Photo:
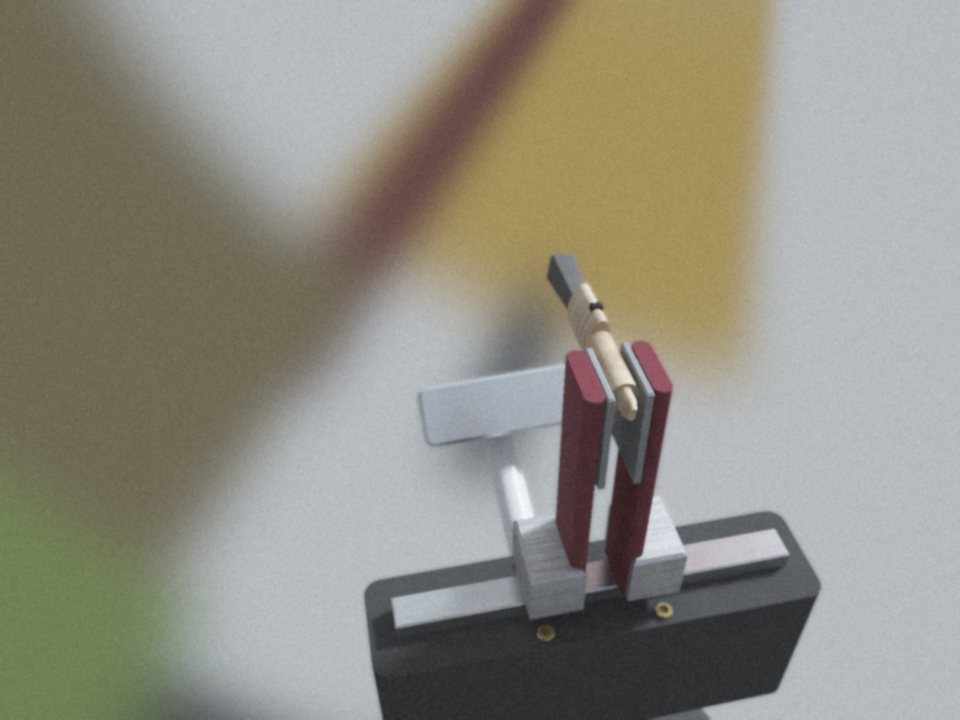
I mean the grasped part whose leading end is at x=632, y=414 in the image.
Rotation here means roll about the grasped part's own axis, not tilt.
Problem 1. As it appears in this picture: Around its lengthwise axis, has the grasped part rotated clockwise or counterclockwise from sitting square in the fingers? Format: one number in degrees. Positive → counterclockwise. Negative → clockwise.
-9

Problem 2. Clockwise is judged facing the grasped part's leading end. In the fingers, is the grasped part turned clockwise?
yes

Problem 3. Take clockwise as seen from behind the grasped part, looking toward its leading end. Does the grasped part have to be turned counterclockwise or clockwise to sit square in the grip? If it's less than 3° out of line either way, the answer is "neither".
clockwise

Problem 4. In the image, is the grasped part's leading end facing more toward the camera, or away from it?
toward
